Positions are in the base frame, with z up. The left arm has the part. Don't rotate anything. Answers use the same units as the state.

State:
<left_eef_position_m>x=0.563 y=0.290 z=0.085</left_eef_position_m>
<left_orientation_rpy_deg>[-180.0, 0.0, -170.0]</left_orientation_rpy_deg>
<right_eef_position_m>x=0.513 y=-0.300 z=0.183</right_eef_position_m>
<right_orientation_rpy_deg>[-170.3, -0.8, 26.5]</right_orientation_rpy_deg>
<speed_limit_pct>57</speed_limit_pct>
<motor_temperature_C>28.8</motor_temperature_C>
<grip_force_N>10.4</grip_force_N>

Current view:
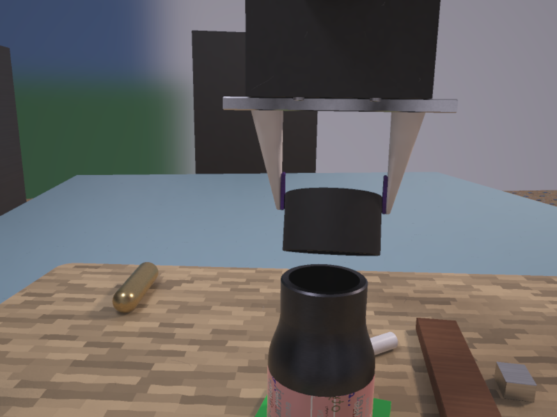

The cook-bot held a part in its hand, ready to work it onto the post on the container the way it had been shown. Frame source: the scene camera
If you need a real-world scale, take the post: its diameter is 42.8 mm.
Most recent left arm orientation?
[-180.0, 0.0, -170.0]
